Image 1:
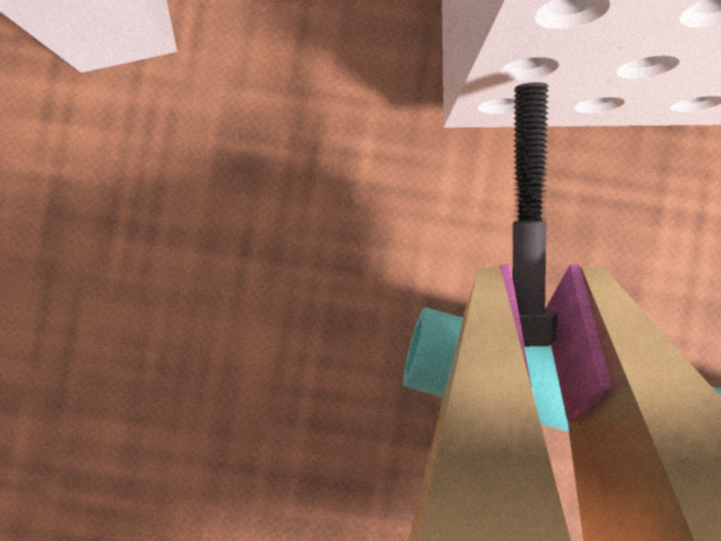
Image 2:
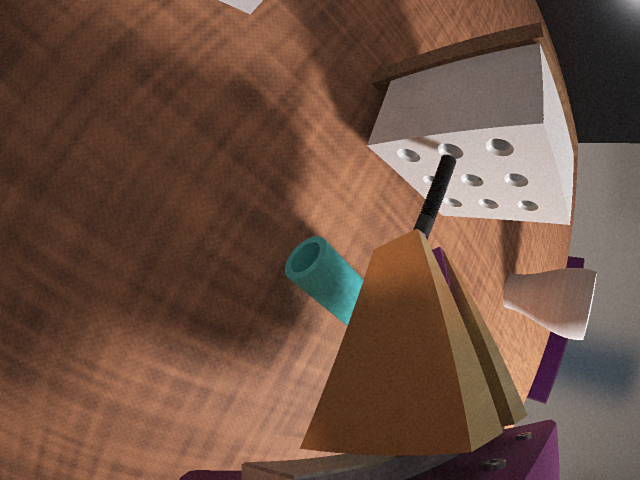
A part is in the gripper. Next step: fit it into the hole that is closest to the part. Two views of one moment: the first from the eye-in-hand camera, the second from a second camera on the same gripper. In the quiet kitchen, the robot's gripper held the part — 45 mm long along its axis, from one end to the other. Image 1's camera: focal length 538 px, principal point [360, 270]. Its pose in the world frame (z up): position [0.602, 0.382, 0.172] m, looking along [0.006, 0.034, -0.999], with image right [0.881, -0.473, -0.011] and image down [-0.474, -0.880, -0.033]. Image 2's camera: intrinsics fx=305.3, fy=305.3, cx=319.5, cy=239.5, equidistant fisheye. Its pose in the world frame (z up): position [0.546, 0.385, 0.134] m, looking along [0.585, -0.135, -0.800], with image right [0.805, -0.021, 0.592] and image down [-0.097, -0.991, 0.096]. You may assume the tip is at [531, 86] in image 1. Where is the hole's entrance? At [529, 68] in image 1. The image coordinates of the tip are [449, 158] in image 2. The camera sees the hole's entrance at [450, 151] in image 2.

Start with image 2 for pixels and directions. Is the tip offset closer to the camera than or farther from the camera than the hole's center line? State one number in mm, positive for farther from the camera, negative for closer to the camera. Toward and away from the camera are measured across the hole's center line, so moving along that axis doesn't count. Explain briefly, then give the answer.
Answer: Image 2: tip at [449, 158], hole at [450, 151]
Image 1: tip at [531, 86], hole at [529, 68]
Let g be the gap along the axis, d the offset away from image 2's camera, and s the offset to the right in image 2
s ≈ 0.2 mm
In image 2 it looks 2.6 mm out along the axis: 0.84 g + 0.54 d = 2.6
In image 1 it looks 0.2 mm across the axis (right is positive): 0.62 d + 0.79 s = 0.2
Solving: g = 3.1 mm, d = 0.1 mm
So: +0.1

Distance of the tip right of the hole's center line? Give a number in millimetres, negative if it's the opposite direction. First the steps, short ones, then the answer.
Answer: Tip at [449, 158], hole at [450, 151]
Gap along the axis ≈ 3.1 mm
Pushed straight in, it lands at [450, 151]
Its miss has a component of 0.4 px right
Scale that way ≈ 2.74 px/mm
Offset = 0.4 / 2.74 = 0.1 mm
So: +0.1

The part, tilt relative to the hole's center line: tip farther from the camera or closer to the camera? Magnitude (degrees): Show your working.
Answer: If it were straight, the part would be seen about 59° from end-on
It's seen about 63° from end-on
Its tail end leans 63 - 59 = 4° farther from the camera, so its tip points closer to the camera
So: 4° closer
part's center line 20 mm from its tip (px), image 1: [529, 201]
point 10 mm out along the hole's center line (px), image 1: [530, 125]
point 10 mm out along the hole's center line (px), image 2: [444, 174]
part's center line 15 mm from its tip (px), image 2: [435, 195]
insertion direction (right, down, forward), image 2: [0.36, -0.92, 0.15]
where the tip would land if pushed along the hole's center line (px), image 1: [530, 68]

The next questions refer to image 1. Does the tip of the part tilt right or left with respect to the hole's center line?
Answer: right
